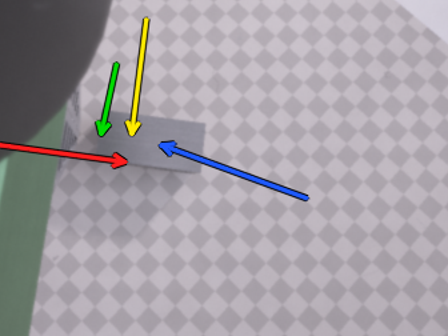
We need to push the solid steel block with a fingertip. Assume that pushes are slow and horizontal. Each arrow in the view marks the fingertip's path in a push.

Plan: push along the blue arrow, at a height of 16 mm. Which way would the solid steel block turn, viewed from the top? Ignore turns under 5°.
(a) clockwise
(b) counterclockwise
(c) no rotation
c
